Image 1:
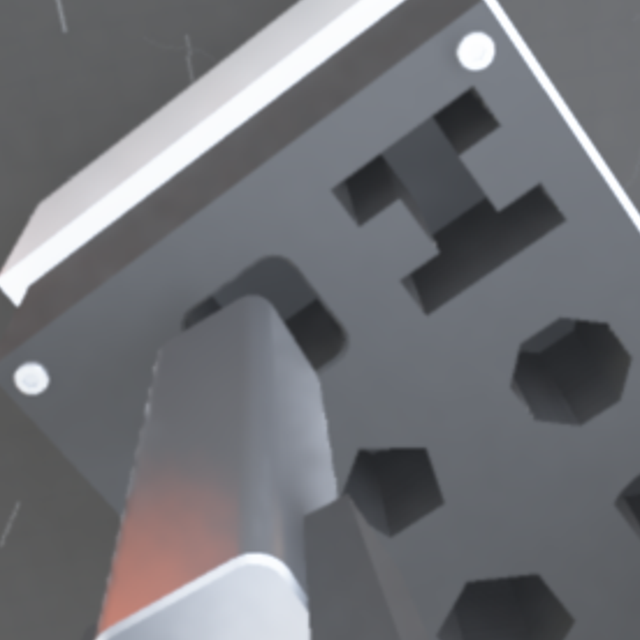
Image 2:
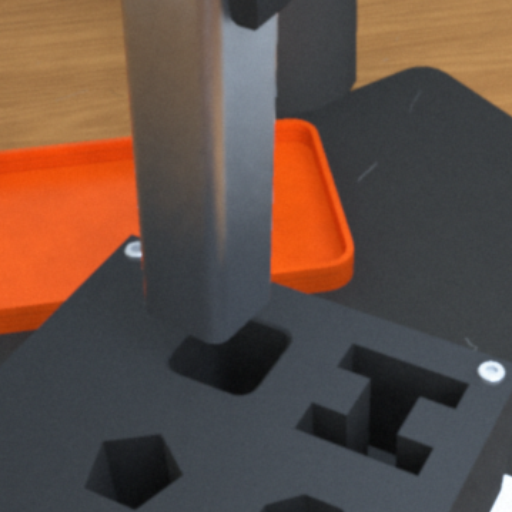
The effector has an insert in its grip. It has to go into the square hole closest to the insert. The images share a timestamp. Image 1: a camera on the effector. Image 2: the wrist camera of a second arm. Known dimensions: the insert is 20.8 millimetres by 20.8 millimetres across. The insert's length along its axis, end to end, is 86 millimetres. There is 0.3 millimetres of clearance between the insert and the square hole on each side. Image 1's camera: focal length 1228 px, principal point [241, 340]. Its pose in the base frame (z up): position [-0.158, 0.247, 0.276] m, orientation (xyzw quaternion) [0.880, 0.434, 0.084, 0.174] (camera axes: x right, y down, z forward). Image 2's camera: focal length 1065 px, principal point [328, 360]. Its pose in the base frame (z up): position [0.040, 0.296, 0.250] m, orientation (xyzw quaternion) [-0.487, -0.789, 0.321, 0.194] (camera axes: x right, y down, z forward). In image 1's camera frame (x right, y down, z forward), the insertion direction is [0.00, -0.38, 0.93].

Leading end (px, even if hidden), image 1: [238, 372]
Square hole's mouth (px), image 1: [265, 334]
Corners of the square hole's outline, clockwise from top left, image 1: [175, 323], [278, 249], [354, 346], [253, 416]
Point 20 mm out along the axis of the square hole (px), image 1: [267, 384]
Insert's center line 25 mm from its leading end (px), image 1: [236, 431]
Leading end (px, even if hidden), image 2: [208, 303]
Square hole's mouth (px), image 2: [229, 349]
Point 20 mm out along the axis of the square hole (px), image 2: [222, 280]
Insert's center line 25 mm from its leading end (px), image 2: [205, 206]
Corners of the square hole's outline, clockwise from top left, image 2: [212, 304], [295, 333], [247, 398], [160, 365]
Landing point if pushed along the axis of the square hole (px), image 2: [212, 339]
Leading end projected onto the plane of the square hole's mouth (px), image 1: [238, 346]
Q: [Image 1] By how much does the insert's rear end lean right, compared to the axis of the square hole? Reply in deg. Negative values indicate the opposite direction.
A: 0
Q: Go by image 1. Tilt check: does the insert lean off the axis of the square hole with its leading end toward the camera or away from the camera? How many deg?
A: 4° away
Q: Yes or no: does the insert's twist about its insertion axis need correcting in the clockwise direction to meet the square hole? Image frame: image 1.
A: No
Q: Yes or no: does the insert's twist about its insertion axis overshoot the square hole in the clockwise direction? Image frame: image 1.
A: Yes
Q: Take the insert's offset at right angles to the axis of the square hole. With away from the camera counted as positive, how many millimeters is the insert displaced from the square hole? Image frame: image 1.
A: 2 mm
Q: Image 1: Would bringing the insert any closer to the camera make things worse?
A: No
